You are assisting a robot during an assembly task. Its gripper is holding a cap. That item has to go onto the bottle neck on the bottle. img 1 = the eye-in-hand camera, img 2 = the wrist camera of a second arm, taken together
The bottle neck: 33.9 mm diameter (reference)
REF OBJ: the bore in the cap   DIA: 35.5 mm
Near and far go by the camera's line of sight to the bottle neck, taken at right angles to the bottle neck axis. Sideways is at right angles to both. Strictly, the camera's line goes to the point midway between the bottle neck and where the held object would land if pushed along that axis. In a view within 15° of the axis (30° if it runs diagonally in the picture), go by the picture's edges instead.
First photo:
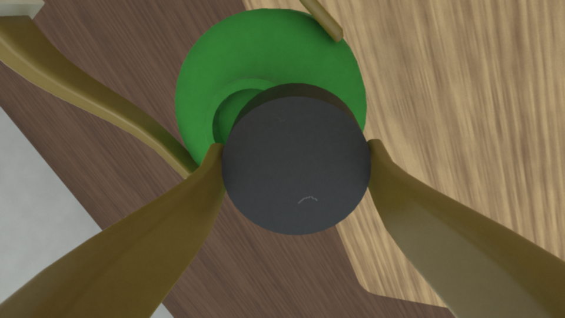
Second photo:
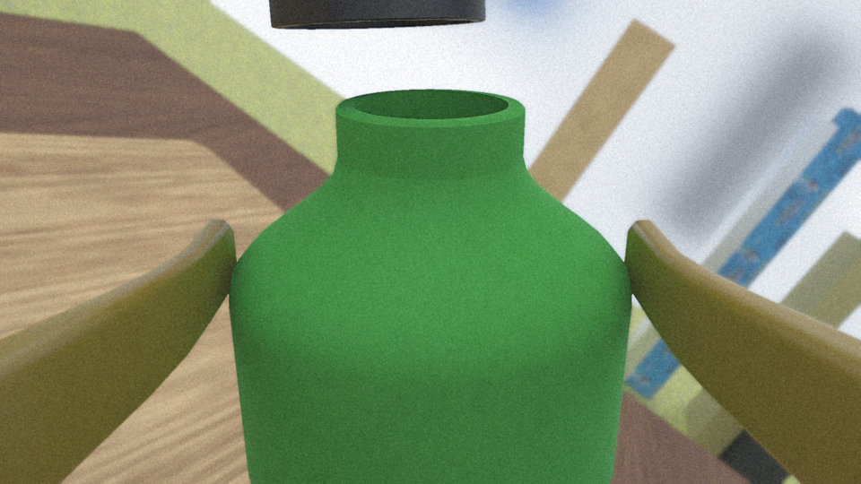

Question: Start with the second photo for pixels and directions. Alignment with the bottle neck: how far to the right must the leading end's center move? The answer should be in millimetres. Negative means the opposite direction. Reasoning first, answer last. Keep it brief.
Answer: Leading end at (379, 25), bottle neck at (430, 103)
Gap along the axis ≈ 12.4 mm
Pushed straight on, it lands at (381, 92)
Its miss has a component of 49.1 px to the left
Scale that way ≈ 5.38 px/mm
Offset = 49.1 / 5.38 = 9.1 mm
Final answer: 9.1
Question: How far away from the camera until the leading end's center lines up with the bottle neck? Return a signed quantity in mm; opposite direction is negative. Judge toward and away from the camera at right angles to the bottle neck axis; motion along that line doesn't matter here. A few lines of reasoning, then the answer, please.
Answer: The second photo: leading end at (379, 25), bottle neck at (430, 103)
The first photo: leading end at (295, 148), bottle neck at (253, 130)
Let g be the gap along the axis, d the offset away from the second photo's camera, and s the offset to the right in the second photo
s ≈ -9.1 mm
In the second photo it looks 14.3 mm out along the axis: 0.98 g + 0.18 d + 0.01 s = 14.3
In the first photo it looks 13.2 mm across the axis (right is positive): 0.99 d - 0.15 s = 13.2
Solving: g = 12.5 mm, d = 12.0 mm
Final answer: -12.0
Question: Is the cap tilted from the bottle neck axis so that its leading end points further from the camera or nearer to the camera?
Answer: nearer
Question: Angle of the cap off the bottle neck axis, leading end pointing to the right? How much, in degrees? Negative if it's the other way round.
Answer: 2
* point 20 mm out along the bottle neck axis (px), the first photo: (241, 148)
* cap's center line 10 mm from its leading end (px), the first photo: (295, 160)
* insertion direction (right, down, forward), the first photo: [0.12, -0.30, 0.95]
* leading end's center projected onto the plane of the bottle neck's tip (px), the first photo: (299, 137)
